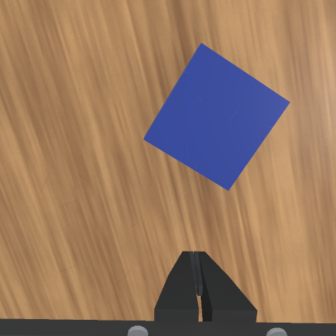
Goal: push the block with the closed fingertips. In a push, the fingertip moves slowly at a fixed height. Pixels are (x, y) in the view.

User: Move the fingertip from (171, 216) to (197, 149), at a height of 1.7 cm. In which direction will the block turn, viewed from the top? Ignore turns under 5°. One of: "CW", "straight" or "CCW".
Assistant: straight
